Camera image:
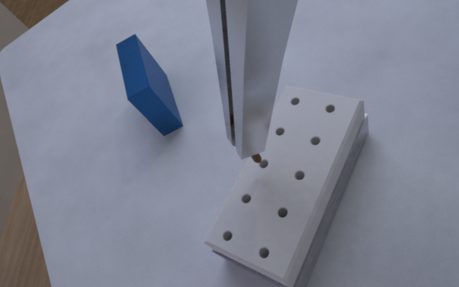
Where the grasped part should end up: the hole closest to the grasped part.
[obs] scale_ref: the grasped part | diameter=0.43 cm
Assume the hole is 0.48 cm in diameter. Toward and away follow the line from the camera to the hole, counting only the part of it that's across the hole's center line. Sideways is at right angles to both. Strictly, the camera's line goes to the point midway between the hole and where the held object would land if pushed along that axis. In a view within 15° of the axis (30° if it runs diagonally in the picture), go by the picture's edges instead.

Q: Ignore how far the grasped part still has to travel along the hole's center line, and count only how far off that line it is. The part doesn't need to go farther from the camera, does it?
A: Yes, it does.

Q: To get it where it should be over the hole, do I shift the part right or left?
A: right
